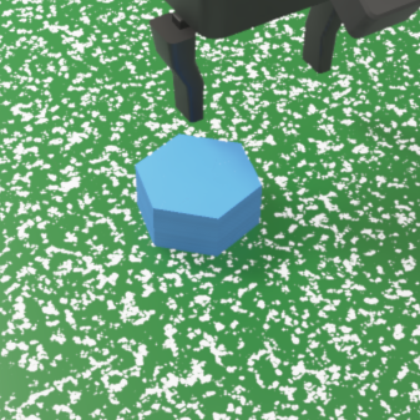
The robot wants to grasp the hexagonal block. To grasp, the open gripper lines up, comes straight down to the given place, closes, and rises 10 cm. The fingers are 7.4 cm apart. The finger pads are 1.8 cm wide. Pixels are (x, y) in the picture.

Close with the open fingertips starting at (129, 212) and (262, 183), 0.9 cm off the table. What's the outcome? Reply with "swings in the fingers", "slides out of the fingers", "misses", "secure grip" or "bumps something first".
secure grip
